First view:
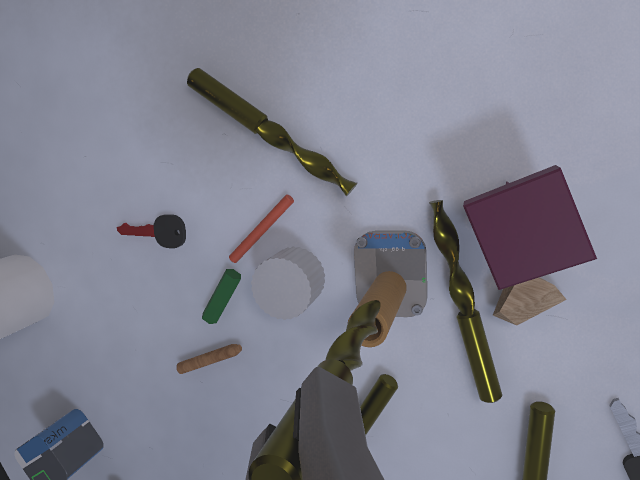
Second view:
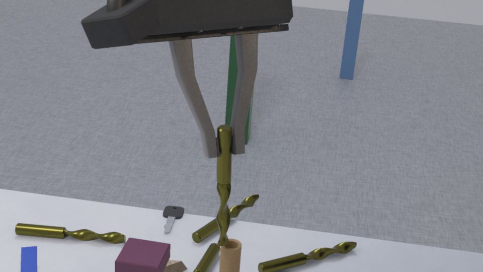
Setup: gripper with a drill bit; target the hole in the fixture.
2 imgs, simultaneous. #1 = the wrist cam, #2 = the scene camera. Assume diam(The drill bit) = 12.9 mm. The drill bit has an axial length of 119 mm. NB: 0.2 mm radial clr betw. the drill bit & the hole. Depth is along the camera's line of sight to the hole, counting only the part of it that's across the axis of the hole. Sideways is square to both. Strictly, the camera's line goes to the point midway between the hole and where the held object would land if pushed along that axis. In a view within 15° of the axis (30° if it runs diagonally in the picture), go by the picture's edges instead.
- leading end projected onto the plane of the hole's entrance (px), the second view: x=222, y=247
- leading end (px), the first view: x=371, y=311
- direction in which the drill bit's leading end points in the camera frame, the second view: [-0.02, 0.90, 0.44]
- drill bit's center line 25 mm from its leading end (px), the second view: x=223, y=220
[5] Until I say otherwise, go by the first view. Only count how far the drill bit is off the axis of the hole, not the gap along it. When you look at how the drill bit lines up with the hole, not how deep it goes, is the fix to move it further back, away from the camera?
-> Yes
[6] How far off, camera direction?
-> 10 mm too close to the camera.
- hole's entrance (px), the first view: x=367, y=328
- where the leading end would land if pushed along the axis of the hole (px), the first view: x=373, y=308
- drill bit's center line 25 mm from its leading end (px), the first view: x=360, y=331
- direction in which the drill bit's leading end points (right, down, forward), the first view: [0.28, -0.18, 0.94]
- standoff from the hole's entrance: 4 mm
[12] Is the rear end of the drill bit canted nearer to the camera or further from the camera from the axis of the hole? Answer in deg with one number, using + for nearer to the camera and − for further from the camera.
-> 3
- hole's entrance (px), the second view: x=231, y=244
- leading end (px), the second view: x=222, y=244
